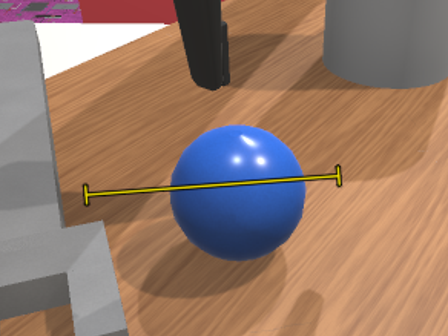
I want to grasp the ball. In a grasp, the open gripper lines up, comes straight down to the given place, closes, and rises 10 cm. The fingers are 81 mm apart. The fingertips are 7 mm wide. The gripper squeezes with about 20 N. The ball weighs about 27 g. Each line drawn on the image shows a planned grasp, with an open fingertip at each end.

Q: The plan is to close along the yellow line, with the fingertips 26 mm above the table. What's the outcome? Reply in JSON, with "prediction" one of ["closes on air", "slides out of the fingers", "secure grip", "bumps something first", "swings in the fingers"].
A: {"prediction": "secure grip"}
